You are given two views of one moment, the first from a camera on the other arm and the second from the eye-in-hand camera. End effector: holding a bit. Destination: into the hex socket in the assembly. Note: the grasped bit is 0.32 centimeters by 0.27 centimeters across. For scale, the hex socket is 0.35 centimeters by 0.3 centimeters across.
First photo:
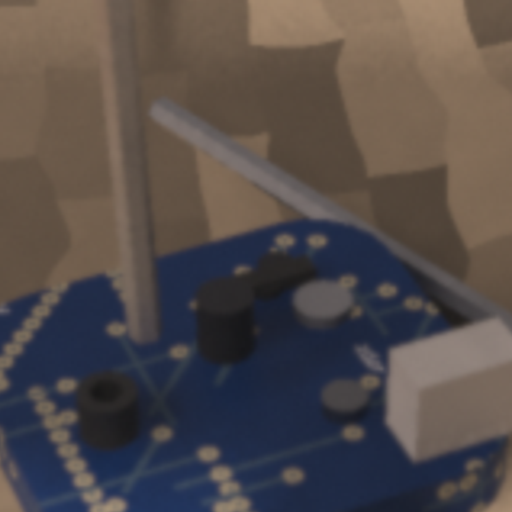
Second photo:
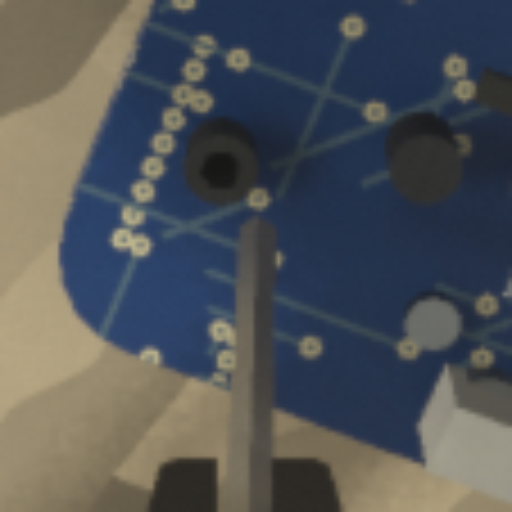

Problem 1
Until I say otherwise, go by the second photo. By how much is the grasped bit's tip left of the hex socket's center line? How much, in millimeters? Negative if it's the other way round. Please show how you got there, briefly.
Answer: Tip at [257, 234], hex socket at [221, 170]
Gap along the axis ≈ 6.7 mm
Pushed straight in, it lands at [256, 205]
Its miss has a component of 35.2 px right
Scale that way ≈ 12.64 px/mm
Offset = 35.2 / 12.64 = 2.8 mm
Final answer: -2.8
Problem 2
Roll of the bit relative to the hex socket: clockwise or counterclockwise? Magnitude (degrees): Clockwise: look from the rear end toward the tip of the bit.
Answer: Unclear from this view: probably between 13° counterclockwise and 41° counterclockwise. A closer look or another angle would help.
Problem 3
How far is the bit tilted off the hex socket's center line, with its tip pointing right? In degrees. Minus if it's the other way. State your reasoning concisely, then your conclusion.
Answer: Tip at [257, 234]
30 mm back along its center line: [252, 390]
If it were straight, that would be at [262, 393]
The difference has a component of 9.9 px left
At about 15.46 px/mm, that's 9.9 / 15.46 = 0.6 mm
Its rear end leans asin(0.6 / 30) = 1° that way, so its tip points right
Final answer: +1
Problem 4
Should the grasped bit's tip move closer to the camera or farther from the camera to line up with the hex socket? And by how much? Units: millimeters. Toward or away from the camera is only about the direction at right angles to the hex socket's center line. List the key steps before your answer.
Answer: The second photo: tip at [257, 234], hex socket at [221, 170]
The first photo: tip at [145, 334], hex socket at [106, 391]
Let g be the gap along the axis, d the offset away from the second photo's camera, and s the offset to the right in the second photo
s ≈ 2.8 mm
In the second photo it looks 4.9 mm out along the axis: 0.32 g + 0.95 d - 0.02 s = 4.9
In the first photo it looks 4.8 mm out along the axis: 0.76 g - 0.5 d + 0.41 s = 4.8
Solving: g = 6.7 mm, d = 2.9 mm
Final answer: Closer, 2.9 mm
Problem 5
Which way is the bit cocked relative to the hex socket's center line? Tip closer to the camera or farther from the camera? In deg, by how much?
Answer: 0°
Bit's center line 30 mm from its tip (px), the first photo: [117, 44]
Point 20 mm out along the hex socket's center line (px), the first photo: [90, 214]
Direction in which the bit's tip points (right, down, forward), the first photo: [0.10, 0.66, 0.74]
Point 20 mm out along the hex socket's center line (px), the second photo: [220, 259]
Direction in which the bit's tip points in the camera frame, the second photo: [0.05, -0.20, 0.98]
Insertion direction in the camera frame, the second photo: [0.03, -0.21, 0.98]
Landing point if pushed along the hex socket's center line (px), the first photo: [149, 390]
